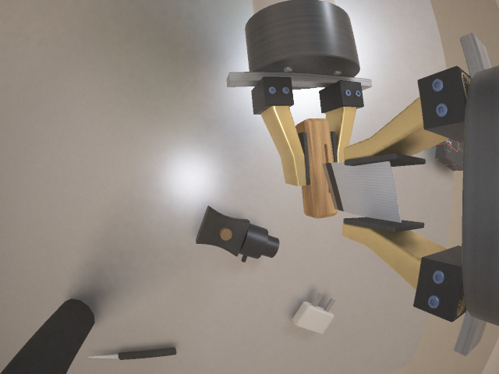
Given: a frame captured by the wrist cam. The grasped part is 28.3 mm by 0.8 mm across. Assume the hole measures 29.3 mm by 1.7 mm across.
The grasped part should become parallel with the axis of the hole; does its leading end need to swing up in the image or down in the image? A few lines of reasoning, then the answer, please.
Leading end at [329, 186]
50 mm back along its center line: [387, 193]
If it were straight, that would be at [386, 188]
The difference has a component of 5.0 px down in the image
At about 2.41 px/mm, that's 5.0 / 2.41 = 2.1 mm
Its rear end leans asin(2.1 / 50) = 2° that way, so its leading end points up in the image
=> Down

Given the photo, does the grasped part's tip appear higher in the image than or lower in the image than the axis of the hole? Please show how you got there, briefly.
Leading end at [329, 186], hole at [328, 168]
Gap along the axis ≈ 3.6 mm
Pushed straight in, it lands at [326, 186]
Its miss has a component of 17.7 px down in the image
Scale that way ≈ 1.67 px/mm
Offset = 17.7 / 1.67 = 10.6 mm
=> Lower

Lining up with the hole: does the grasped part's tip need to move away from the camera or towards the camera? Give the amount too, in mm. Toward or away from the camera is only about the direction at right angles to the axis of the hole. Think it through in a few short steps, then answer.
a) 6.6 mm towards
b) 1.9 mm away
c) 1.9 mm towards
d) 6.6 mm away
Leading end at [329, 186], hole at [328, 168]
Gap along the axis ≈ 3.6 mm
Pushed straight in, it lands at [326, 186]
Its miss has a component of 2.7 px towards the camera
Scale that way ≈ 1.43 px/mm
Offset = 2.7 / 1.43 = 1.9 mm
=> b

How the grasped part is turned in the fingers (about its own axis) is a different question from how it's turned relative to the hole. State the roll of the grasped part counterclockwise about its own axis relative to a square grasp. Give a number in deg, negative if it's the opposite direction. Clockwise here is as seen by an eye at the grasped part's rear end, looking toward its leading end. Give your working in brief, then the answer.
Across its leading end, its midline runs from [322, 164] to [334, 208]
Square in the fingers, that would run from [330, 163] to [327, 209]
So it's rolled about 21° counterclockwise
=> 21

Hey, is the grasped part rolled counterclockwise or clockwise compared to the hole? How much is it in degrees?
13° counterclockwise

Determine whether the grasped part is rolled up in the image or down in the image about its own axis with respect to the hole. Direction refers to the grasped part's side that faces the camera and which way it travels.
Down

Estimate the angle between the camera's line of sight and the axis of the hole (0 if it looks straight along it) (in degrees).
30

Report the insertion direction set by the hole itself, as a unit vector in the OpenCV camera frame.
[-0.20, -0.03, 0.98]

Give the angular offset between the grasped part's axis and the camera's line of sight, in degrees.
30
